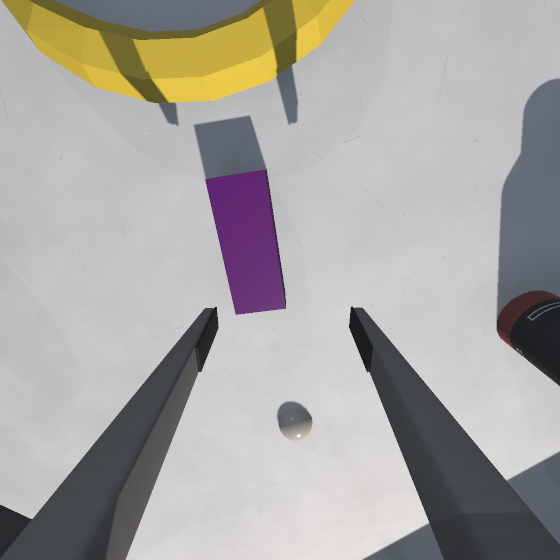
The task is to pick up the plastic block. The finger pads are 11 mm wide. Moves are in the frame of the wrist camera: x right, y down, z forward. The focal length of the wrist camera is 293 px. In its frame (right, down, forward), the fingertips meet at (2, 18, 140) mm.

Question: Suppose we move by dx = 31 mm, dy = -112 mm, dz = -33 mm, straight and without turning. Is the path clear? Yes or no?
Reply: Yes

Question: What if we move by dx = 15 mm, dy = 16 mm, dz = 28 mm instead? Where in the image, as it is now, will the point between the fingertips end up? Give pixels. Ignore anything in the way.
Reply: (309, 338)

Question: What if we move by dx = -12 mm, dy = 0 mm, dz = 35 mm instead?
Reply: (262, 309)
